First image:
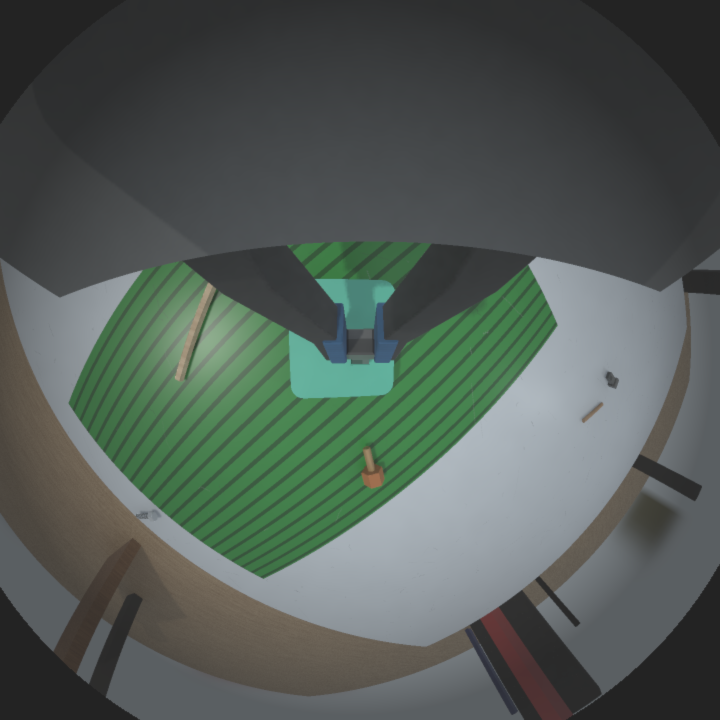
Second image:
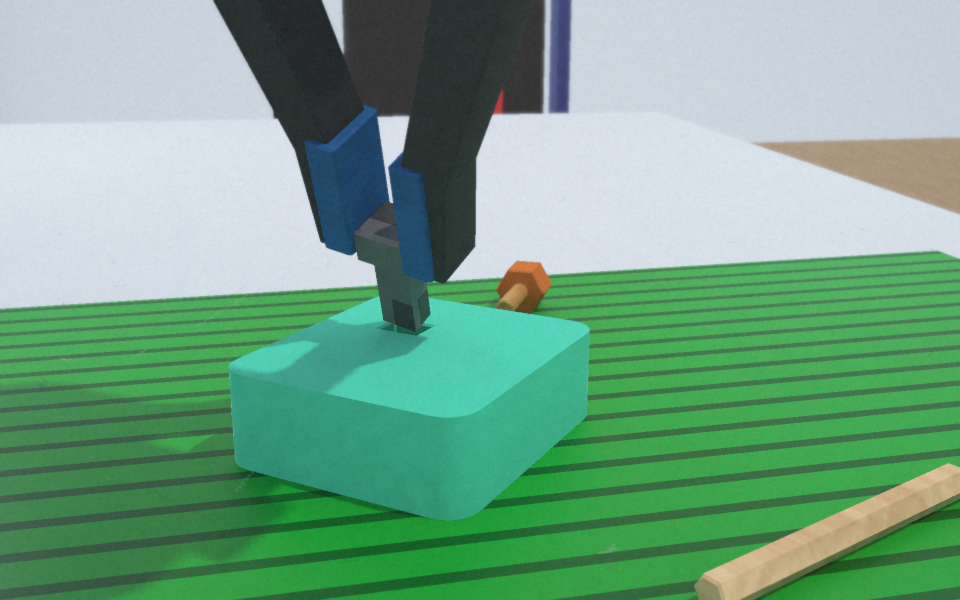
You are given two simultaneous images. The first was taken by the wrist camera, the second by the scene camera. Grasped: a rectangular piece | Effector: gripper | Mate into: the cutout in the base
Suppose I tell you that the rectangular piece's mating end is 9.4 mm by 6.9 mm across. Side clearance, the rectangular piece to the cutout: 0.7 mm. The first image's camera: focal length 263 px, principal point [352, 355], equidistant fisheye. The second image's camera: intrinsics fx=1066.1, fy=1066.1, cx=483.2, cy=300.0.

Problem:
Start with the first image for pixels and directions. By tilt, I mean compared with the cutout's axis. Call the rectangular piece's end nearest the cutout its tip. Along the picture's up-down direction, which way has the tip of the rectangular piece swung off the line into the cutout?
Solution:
Downward
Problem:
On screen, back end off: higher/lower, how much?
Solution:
Higher, 25°
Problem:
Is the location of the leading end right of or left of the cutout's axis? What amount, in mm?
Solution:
0.2 mm left
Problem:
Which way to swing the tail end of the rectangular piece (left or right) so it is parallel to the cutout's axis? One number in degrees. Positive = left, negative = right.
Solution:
-9
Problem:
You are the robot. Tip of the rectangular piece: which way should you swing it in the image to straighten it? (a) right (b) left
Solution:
b
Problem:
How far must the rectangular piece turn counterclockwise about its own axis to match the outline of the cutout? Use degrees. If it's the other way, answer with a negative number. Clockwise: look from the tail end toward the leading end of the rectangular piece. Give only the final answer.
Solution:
2
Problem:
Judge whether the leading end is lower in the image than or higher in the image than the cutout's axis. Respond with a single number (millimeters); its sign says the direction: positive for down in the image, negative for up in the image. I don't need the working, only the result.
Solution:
0.2
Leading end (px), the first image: [360, 358]
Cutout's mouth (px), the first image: [360, 357]
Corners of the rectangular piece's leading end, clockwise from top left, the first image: [352, 352], [368, 352], [368, 364], [352, 364]
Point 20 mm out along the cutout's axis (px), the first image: [366, 363]
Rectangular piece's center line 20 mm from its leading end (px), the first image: [360, 347]
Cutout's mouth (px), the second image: [405, 326]
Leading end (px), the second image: [406, 317]
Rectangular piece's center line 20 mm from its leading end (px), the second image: [398, 255]
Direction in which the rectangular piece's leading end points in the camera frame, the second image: [0.05, 0.72, 0.69]
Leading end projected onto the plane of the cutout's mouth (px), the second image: [407, 326]
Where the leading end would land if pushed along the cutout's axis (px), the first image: [359, 357]
